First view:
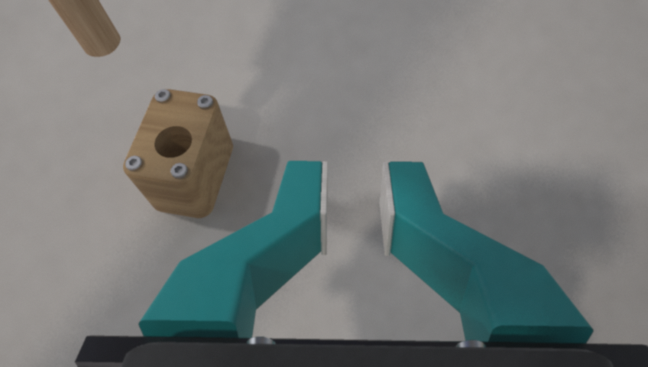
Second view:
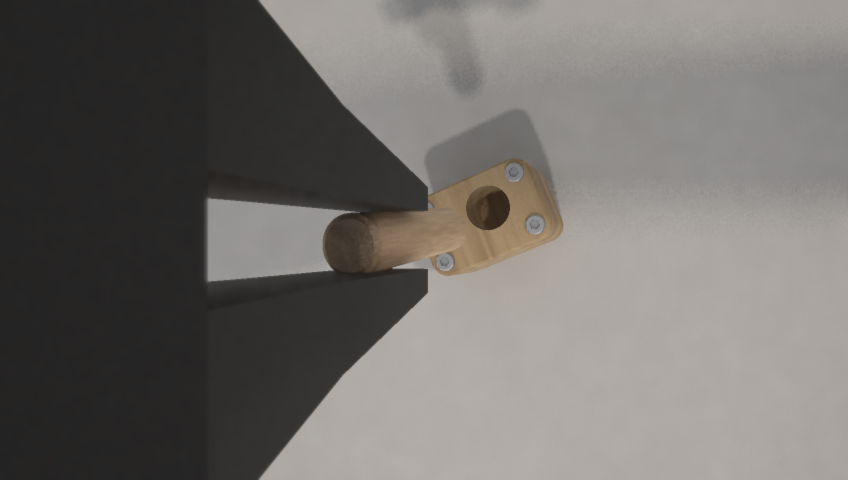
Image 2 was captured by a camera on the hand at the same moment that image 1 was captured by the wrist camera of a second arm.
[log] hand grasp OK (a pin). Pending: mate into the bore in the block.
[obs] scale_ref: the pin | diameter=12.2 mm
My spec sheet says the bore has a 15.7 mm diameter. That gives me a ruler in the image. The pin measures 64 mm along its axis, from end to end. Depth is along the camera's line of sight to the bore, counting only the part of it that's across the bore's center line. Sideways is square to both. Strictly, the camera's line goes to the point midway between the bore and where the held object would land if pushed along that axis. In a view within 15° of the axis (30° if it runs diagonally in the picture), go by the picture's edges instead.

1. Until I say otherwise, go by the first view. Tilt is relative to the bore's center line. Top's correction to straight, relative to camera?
3.4° toward the camera.
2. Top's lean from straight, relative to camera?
3.4° away from the camera.
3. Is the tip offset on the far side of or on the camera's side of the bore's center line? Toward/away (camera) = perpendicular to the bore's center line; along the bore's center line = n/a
Far side
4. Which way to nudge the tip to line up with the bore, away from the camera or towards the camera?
Towards
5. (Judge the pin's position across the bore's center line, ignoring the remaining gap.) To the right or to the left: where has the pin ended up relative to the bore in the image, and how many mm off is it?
To the left, 3.9 mm
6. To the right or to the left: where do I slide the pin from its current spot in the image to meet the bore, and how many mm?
To the right, 3.9 mm
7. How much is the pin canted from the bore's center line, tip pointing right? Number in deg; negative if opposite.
+1.6
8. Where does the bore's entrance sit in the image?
(173, 141)
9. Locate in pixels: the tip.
(103, 45)
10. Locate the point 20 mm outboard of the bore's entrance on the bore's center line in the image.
(157, 113)
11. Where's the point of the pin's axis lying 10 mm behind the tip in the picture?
(88, 21)
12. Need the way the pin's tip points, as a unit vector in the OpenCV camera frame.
[0.08, 0.49, 0.87]
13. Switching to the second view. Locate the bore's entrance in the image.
(487, 207)
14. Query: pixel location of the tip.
(446, 229)
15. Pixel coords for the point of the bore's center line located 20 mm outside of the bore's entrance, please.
(473, 204)
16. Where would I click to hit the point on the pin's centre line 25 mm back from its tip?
(417, 234)
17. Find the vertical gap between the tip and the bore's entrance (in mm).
52.0
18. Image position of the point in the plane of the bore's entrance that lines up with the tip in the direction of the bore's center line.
(488, 232)
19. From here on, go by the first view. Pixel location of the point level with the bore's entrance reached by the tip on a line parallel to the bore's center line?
(157, 133)
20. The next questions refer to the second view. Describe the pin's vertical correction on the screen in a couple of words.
Move it up
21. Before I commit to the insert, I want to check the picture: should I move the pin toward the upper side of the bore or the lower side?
Move it toward the upper side in the picture.
